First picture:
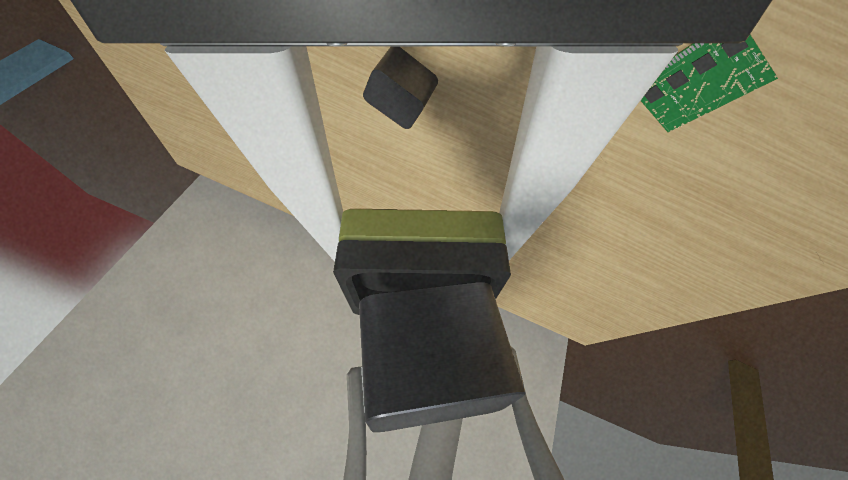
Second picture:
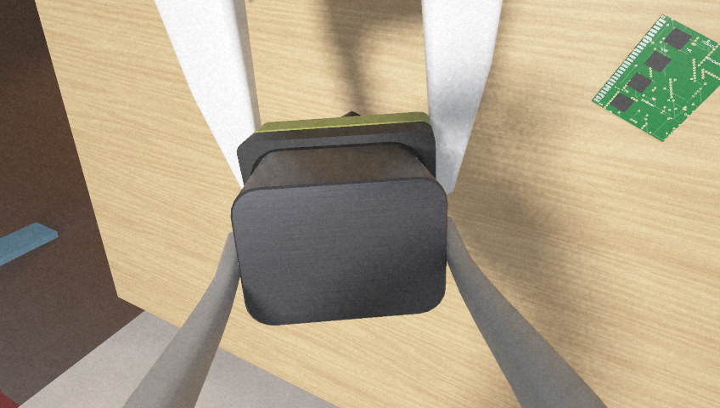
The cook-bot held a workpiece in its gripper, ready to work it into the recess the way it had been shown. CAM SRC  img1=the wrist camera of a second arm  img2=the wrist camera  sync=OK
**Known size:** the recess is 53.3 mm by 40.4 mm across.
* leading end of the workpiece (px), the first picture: (424, 308)
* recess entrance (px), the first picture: (420, 296)
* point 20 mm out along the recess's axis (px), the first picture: (420, 346)
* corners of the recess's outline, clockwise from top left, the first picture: (347, 274), (497, 276), (476, 313), (362, 312)
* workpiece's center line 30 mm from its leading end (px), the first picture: (439, 392)
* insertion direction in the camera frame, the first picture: [0.01, -0.87, 0.50]
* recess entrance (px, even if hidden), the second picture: (340, 209)
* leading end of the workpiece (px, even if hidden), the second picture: (340, 202)
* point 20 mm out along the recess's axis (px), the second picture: (332, 240)
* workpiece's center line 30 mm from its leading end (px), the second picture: (342, 243)
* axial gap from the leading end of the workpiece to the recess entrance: 7.2 mm
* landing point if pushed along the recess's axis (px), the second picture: (342, 193)
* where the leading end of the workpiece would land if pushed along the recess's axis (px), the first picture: (424, 291)
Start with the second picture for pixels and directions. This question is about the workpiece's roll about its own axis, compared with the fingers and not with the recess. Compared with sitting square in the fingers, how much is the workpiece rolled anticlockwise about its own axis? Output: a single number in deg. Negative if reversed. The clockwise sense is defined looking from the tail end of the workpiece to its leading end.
0.0
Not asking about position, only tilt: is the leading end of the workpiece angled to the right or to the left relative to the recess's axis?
left
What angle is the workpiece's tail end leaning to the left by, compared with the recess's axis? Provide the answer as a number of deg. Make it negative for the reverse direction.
-6.7
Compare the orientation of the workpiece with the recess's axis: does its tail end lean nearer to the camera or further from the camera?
nearer
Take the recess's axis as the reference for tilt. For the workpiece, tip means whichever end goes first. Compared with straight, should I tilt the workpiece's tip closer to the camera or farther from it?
Closer to the camera.
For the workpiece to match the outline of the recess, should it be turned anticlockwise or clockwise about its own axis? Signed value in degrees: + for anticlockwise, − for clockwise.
2.3
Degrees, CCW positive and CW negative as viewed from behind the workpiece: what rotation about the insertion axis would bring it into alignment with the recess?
2.3°
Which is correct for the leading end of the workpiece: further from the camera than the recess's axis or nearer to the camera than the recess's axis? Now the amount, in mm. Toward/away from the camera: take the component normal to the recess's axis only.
nearer, 6.0 mm
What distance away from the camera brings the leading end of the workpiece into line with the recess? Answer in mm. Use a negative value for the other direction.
6.0
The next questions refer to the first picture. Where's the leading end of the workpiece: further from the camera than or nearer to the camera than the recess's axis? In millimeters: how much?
nearer, 5.9 mm
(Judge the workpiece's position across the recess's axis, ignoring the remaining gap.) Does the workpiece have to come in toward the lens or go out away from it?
out
